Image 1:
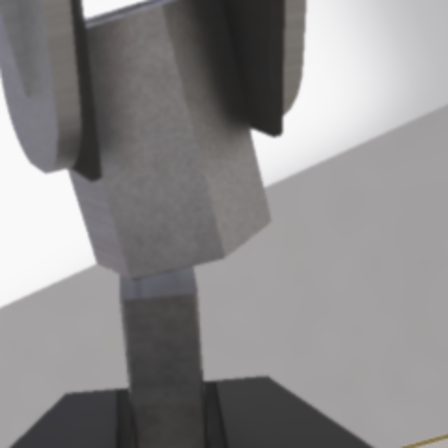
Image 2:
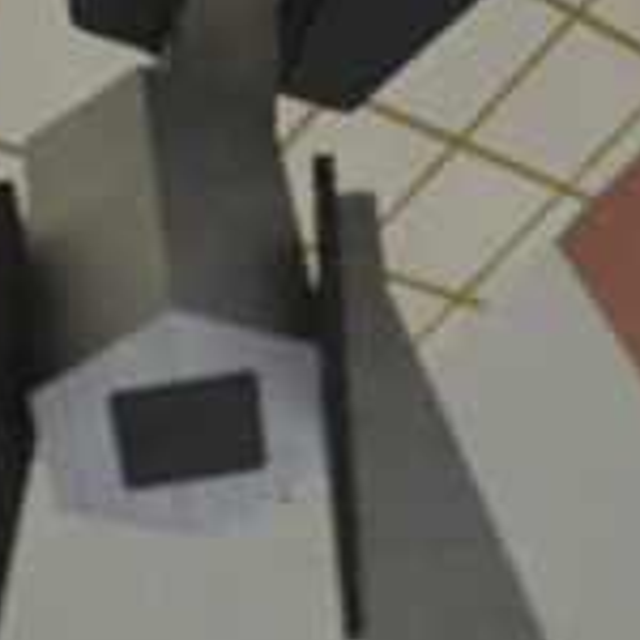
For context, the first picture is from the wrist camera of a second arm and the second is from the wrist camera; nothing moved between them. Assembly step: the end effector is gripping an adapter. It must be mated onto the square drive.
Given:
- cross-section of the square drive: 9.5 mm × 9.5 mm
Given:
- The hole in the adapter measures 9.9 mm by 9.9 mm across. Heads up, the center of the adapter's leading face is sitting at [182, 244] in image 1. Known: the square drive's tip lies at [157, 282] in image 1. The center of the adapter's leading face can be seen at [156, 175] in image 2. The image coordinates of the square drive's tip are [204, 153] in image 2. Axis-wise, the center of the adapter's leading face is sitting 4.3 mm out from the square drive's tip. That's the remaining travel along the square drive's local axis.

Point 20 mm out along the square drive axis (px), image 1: [143, 117]
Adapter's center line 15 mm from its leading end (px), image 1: [150, 123]
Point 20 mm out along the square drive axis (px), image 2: [188, 298]
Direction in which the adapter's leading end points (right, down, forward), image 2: [-0.17, -0.59, 0.79]
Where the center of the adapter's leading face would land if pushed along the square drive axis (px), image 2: [161, 148]
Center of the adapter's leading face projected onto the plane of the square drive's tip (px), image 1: [185, 277]

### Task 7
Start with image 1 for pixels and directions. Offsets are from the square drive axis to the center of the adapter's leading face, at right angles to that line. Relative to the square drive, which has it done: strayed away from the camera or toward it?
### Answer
away

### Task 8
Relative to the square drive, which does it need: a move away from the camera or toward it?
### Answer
toward

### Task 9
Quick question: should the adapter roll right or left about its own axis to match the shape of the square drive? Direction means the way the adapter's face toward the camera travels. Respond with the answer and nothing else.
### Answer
Left

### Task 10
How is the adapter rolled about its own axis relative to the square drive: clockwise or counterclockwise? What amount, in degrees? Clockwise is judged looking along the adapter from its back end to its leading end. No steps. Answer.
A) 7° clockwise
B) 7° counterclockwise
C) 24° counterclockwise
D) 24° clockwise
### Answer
C

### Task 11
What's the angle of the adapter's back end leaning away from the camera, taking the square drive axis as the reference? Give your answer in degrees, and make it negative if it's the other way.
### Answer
3

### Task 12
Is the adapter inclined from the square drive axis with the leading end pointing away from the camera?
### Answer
No

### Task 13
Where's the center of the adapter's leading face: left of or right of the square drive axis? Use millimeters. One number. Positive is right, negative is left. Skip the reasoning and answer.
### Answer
3.5

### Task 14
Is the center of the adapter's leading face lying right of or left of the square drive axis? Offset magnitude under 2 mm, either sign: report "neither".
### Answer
Right

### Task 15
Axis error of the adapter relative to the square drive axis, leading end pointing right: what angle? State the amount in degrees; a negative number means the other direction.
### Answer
11

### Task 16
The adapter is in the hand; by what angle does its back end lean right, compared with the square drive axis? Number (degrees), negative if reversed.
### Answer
-11

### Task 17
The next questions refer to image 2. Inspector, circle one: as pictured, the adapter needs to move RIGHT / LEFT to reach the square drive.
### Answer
Right

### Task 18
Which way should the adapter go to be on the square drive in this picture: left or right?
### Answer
right
